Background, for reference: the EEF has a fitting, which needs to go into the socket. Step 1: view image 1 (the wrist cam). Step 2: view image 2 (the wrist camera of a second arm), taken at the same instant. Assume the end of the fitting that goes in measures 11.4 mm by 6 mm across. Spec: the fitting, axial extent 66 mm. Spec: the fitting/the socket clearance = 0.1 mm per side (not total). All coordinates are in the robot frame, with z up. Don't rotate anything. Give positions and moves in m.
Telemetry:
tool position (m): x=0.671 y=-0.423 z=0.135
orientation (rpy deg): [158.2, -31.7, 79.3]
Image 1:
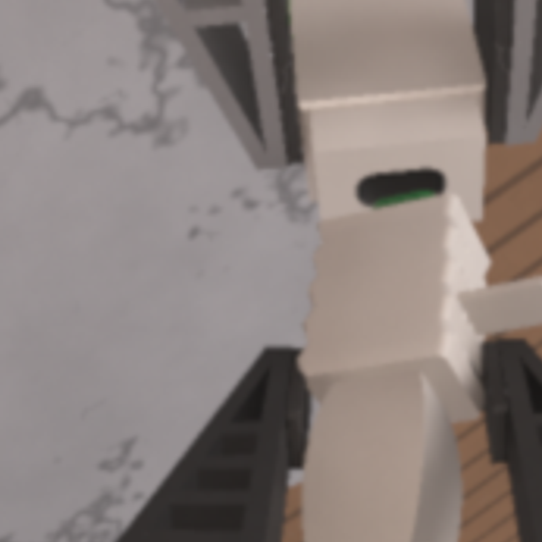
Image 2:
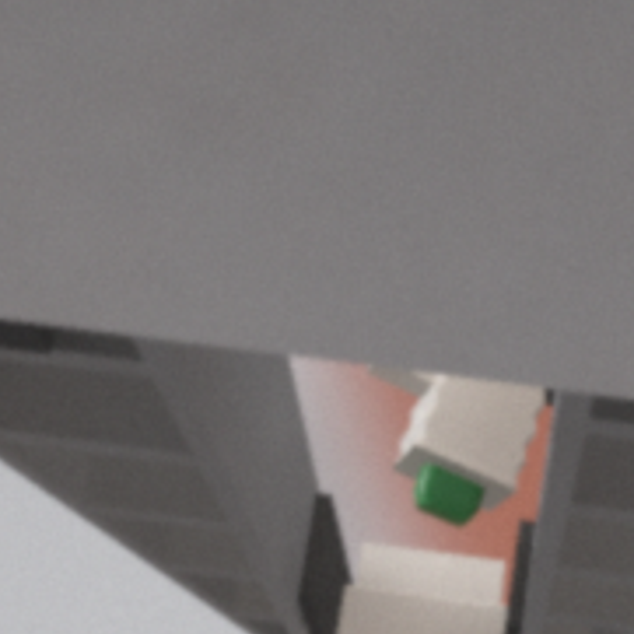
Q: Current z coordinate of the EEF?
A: 0.135 m
